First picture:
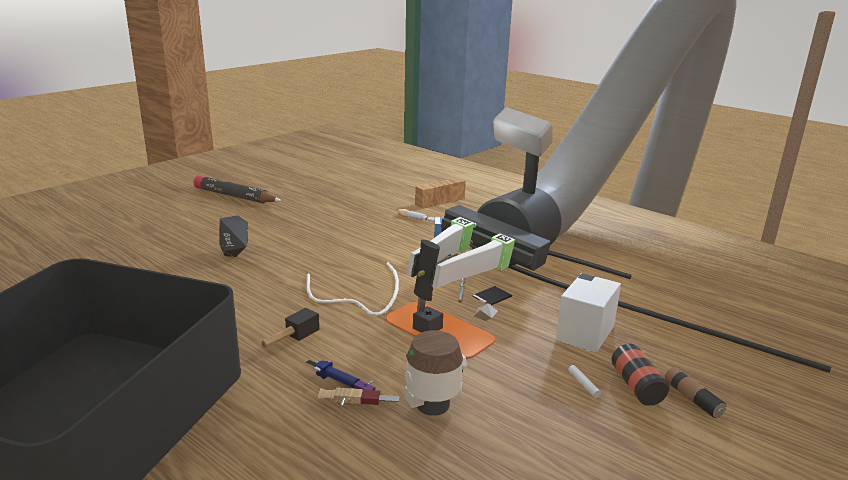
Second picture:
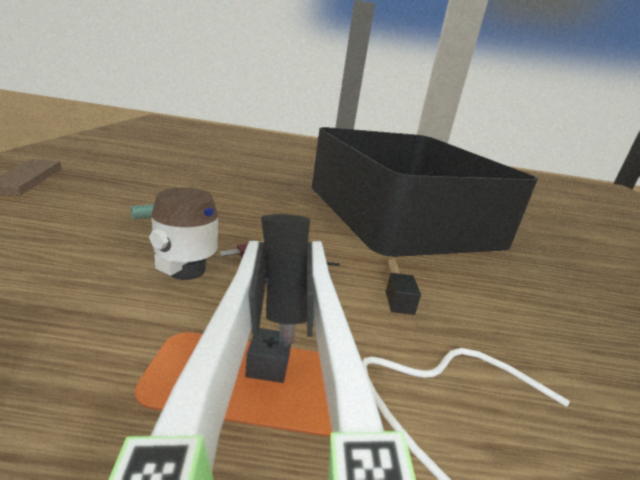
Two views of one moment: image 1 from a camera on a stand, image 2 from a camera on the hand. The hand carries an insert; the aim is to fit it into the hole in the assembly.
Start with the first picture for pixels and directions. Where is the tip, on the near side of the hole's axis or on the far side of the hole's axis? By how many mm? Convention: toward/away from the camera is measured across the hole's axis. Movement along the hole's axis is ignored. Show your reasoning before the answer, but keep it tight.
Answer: The first picture: tip at (420, 310), hole at (428, 313)
The second picture: tip at (287, 341), hole at (270, 342)
Let g be the gap along the axis, d the offset away from the first picture's camera, and s the offset to the right in the first picture
s ≈ -7.0 mm
In the first picture it looks 2.5 mm out along the axis: 0.87 g + 0.5 d = 2.5
In the second picture it looks 0.6 mm out along the axis: 0.75 g - 0.55 d - 0.36 s = 0.6
Solving: g = 0.5 mm, d = 4.2 mm
Answer: Far side, 4.2 mm
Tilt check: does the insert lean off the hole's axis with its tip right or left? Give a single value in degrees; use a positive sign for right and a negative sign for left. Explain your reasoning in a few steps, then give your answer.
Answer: Tip at (420, 310)
50 mm back along its center line: (427, 261)
If it were straight, that would be at (422, 259)
The difference has a component of 5.8 px right
At about 1.15 px/mm, that's 5.8 / 1.15 = 5.0 mm
Its top leans asin(5.0 / 50) = 6° that way, so its tip points left
Answer: -6
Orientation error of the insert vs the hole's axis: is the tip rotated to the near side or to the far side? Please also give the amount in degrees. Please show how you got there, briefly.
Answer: If it were straight, the insert would be seen about 60° from end-on
It's seen about 58° from end-on
Its top leans 60 - 58 = 2° to the near side, so its tip points to the far side
Answer: Far side, 2°
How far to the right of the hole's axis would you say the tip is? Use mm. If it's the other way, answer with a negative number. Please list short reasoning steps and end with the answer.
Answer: Tip at (420, 310), hole at (428, 313)
Gap along the axis ≈ 0.5 mm
Pushed straight in, it lands at (420, 310)
Its miss has a component of 7.8 px left
Scale that way ≈ 1.11 px/mm
Offset = 7.8 / 1.11 = 7.0 mm
Answer: -7.0
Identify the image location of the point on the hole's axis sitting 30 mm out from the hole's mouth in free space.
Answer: (429, 283)
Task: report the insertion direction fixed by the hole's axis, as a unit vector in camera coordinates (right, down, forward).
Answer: [-0.02, 0.91, 0.42]
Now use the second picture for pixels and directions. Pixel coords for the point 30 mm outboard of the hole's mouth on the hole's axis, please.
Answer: (275, 291)
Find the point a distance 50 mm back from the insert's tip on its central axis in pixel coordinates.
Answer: (285, 254)
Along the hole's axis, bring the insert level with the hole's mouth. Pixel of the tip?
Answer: (287, 342)
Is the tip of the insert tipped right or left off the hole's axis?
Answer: Right
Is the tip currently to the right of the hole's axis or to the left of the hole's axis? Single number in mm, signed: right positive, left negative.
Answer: 8.1
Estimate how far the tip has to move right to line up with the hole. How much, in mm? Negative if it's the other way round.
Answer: -8.1
